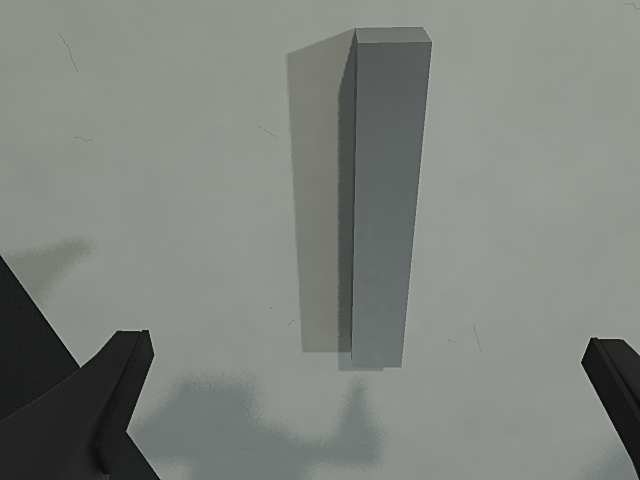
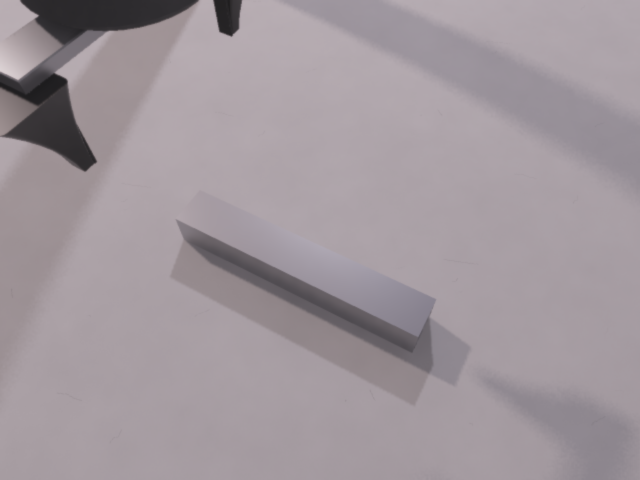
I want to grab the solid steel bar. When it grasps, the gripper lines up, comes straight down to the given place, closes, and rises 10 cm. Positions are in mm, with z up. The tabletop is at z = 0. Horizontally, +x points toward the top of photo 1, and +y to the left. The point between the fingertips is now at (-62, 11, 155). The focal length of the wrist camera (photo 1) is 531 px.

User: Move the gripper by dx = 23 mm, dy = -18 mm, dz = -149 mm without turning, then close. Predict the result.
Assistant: It swings in the fingers, since they grip too far from its center of mass.
